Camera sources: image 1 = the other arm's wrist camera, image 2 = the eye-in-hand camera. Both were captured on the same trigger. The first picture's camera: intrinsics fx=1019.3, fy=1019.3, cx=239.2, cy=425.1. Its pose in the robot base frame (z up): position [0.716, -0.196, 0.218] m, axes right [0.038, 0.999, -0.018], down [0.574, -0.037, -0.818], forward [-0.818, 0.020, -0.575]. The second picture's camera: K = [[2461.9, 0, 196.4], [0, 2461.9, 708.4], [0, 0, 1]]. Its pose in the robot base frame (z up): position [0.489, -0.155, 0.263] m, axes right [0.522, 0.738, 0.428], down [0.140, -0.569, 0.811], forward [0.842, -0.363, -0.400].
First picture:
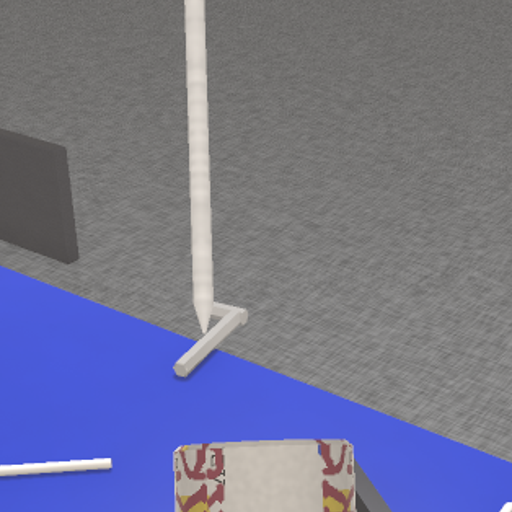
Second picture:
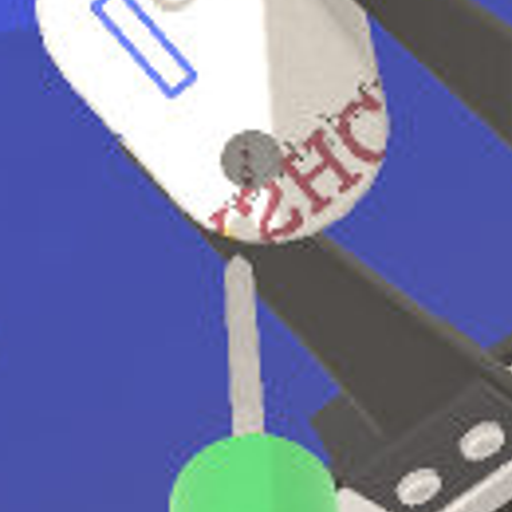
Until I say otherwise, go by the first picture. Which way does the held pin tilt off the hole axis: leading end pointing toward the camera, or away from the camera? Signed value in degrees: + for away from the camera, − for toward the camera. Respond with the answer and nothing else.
-1

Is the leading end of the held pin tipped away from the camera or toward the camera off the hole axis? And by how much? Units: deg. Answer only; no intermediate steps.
Toward, 1 degree

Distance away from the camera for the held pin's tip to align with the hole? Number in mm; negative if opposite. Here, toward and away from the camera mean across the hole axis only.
1.4

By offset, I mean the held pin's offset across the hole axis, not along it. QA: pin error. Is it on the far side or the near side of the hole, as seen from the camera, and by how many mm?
Near side, 1.4 mm

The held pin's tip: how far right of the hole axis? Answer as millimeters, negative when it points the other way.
-3.0

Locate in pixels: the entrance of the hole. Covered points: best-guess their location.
(239, 444)

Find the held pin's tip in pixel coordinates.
(204, 333)

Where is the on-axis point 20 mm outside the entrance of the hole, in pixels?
(231, 239)

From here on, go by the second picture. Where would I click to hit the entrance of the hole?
(251, 159)

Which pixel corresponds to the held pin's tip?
(237, 256)

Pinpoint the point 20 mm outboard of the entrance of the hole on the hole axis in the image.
(260, 269)

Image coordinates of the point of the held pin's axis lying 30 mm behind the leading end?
(249, 450)

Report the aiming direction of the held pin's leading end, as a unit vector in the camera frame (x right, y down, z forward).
[-0.01, -0.54, 0.84]

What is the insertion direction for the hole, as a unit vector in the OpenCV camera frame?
[-0.01, -0.55, 0.84]

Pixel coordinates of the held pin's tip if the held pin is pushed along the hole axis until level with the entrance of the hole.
(233, 199)

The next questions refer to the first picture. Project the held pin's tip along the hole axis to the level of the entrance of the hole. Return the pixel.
(208, 445)
